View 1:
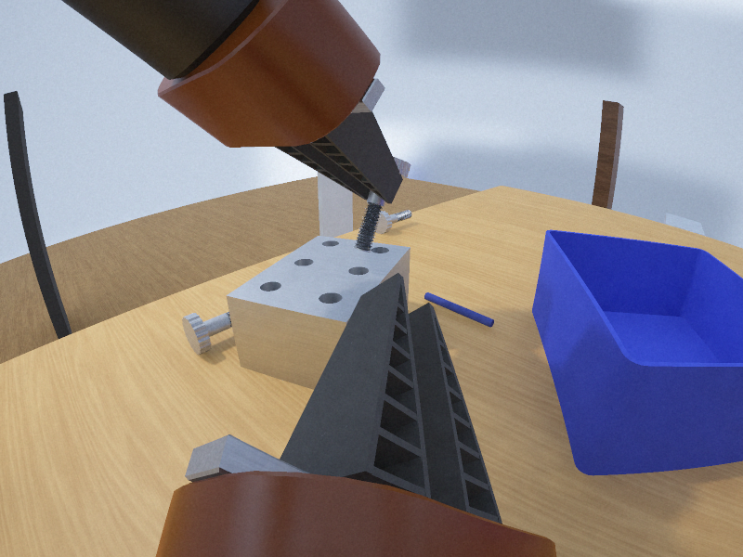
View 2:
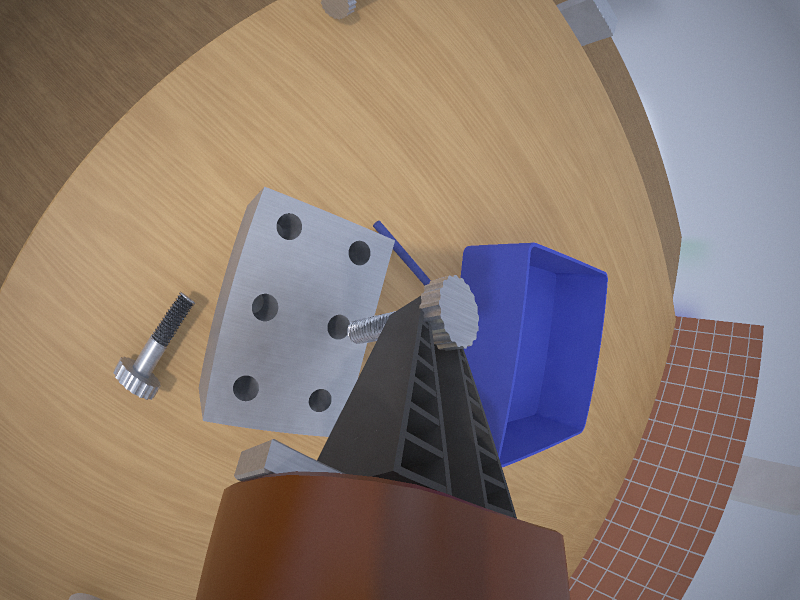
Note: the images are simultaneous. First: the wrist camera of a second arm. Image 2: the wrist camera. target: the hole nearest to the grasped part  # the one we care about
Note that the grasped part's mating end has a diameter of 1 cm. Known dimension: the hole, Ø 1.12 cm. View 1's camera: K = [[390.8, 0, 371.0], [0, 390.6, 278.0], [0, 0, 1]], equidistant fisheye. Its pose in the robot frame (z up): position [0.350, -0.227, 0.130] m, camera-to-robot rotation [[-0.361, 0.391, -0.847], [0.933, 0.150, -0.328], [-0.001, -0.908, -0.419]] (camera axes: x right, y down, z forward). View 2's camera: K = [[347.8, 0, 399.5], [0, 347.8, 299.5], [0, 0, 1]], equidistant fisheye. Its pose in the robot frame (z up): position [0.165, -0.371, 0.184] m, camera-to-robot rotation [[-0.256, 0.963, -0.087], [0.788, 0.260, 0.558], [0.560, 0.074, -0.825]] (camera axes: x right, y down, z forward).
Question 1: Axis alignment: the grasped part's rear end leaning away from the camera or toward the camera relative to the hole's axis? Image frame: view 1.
away

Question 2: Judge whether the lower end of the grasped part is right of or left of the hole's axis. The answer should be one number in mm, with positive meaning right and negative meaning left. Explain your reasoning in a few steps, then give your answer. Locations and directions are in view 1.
Leading end at (362, 249), hole at (358, 270)
Gap along the axis ≈ 12.5 mm
Pushed straight in, it lands at (362, 271)
Its miss has a component of 3.6 px right
Scale that way ≈ 1.84 px/mm
Offset = 3.6 / 1.84 = 2.0 mm
=> +2.0

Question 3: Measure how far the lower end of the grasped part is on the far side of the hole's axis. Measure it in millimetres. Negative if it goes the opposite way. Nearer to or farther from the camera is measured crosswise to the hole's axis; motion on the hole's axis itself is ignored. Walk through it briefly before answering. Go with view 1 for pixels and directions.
View 1: leading end at (362, 249), hole at (358, 270)
View 2: leading end at (355, 332), hole at (339, 327)
Let g be the gap along the axis, d the offset away from view 1's camera, and s the offset to the right in view 1
s ≈ 2.0 mm
In view 1 it looks 11.1 mm out along the axis: 0.92 g + 0.4 d = 11.1
In view 2 it looks -0.2 mm across the axis (down is positive): -0.89 d - 0.46 s = -0.2
Solving: g = 12.4 mm, d = -0.8 mm
=> -0.8

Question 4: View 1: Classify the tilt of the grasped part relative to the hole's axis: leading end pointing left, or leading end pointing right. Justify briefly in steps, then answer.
Leading end at (362, 249)
20 mm back along its center line: (372, 213)
If it were straight, that would be at (361, 213)
The difference has a component of 11.2 px right
At about 1.92 px/mm, that's 11.2 / 1.92 = 5.8 mm
Its rear end leans asin(5.8 / 20) = 17° that way, so its leading end points left
=> left
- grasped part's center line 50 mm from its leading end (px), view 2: (459, 311)
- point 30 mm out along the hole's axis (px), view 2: (372, 338)
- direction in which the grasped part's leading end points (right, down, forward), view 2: [-0.74, 0.19, 0.64]
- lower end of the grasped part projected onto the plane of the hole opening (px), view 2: (343, 328)
